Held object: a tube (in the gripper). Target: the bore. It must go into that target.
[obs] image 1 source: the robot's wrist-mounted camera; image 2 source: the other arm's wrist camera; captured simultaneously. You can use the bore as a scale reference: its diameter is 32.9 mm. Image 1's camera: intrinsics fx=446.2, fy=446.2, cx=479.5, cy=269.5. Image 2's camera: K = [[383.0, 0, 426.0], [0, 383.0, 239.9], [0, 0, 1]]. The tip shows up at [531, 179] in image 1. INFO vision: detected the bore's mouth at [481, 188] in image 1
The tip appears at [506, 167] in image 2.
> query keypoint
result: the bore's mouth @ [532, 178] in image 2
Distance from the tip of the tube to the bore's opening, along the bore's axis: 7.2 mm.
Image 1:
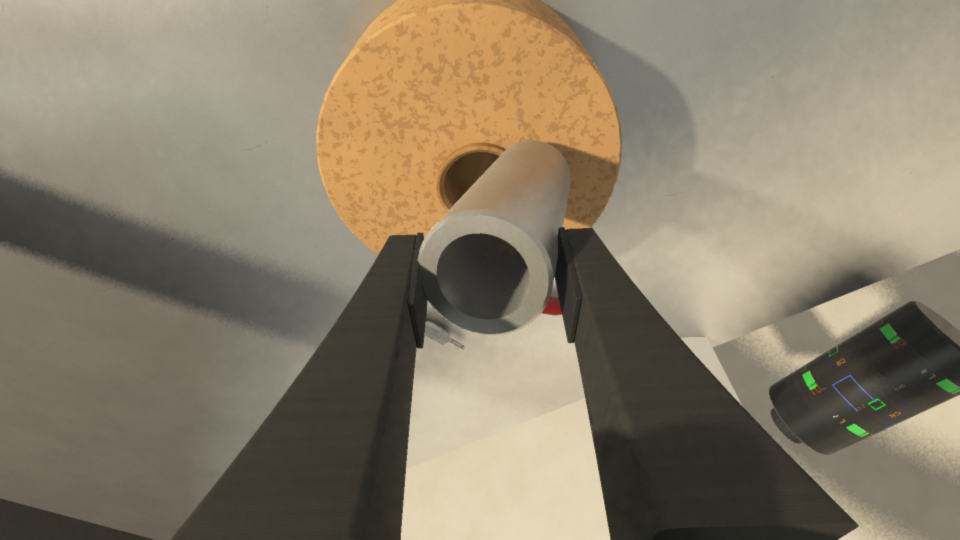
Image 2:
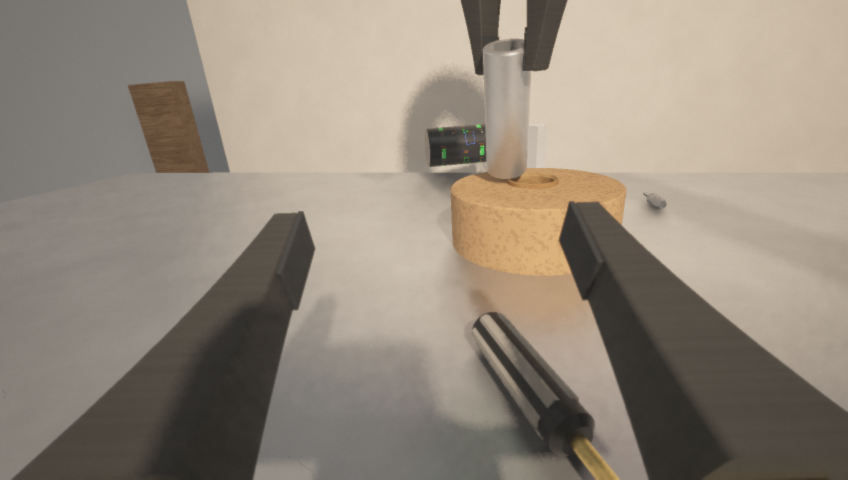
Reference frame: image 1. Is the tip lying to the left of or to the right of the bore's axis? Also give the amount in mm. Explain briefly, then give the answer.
Tip at [531, 179], bore at [481, 188]
Gap along the axis ≈ 7.2 mm
Pushed straight in, it lands at [529, 171]
Its miss has a component of 49.8 px right
Scale that way ≈ 2.31 px/mm
Offset = 49.8 / 2.31 = 21.6 mm
Answer: right, 21.6 mm
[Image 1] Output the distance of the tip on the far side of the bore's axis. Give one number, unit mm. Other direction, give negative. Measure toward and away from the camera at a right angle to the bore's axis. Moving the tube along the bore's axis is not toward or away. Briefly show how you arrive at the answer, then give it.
Image 1: tip at [531, 179], bore at [481, 188]
Image 2: tip at [506, 167], bore at [532, 178]
Let g be the gap along the axis, d the offset away from image 1's camera, and s the offset to the right in image 1
s ≈ 21.5 mm
In image 1 it looks -2.8 mm out along the axis: 0.52 g + 0.85 d - 0.09 s = -2.8
In image 2 it looks 8.5 mm out along the axis: 0.97 g + 0.19 d + 0.12 s = 8.5
Solving: g = 7.2 mm, d = -5.4 mm
Answer: -5.4
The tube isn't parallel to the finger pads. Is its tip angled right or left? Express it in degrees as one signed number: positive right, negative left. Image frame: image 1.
13
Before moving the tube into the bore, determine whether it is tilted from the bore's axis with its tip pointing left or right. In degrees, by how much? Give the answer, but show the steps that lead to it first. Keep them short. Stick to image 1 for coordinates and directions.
Tip at [531, 179]
50 mm back along its center line: [512, 217]
If it were straight, that would be at [546, 256]
The difference has a component of 30.5 px left
At about 3.1 px/mm, that's 30.5 / 3.1 = 9.8 mm
Its tail end leans asin(9.8 / 50) = 11° that way, so its tip points right
Answer: right, 11°
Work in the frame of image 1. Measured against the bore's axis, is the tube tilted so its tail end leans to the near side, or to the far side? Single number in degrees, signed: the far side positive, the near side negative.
-18
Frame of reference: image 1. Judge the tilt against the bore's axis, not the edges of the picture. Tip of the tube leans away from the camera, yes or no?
Yes
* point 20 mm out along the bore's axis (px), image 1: [482, 214]
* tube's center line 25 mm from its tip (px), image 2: [506, 140]
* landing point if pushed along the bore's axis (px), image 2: [506, 176]
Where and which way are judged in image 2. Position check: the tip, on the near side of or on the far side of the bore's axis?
far side
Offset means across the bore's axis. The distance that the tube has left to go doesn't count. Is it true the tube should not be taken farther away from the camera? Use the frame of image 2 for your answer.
Yes
